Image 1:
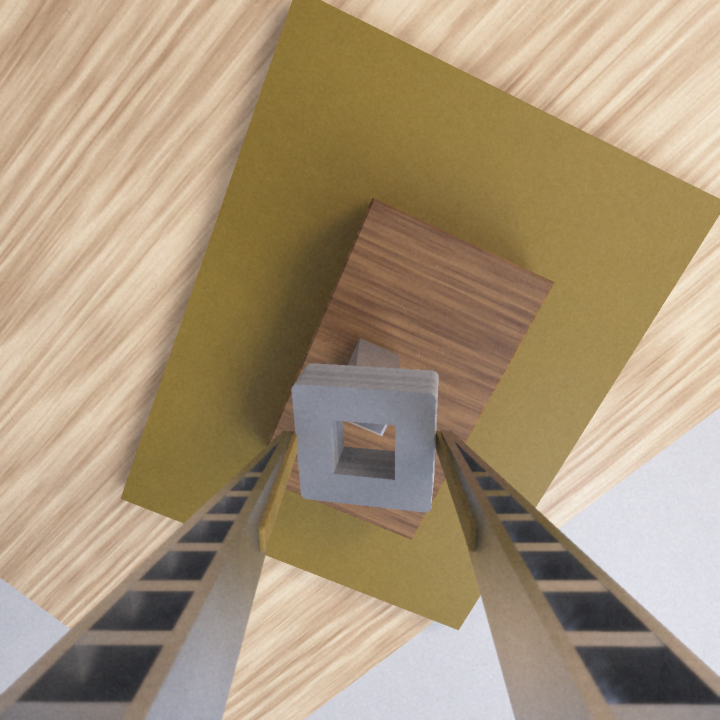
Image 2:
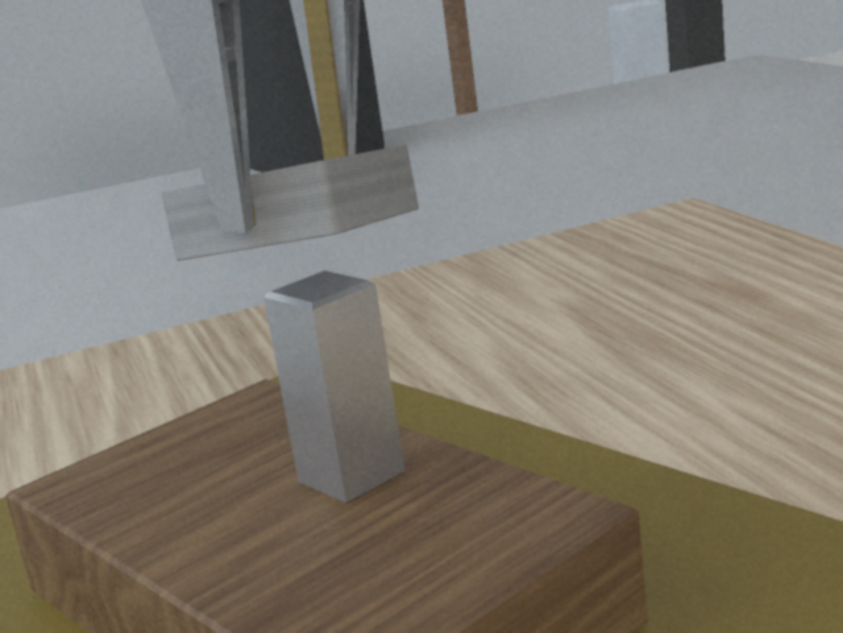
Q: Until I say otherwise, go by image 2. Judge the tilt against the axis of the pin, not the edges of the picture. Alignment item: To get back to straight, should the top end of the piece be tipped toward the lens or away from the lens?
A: The top end should be tipped 12° toward the lens.
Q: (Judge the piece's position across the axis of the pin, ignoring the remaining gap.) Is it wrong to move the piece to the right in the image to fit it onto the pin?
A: No
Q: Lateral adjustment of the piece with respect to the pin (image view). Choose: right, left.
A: Right
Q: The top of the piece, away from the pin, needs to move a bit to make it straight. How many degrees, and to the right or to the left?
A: 2° to the right
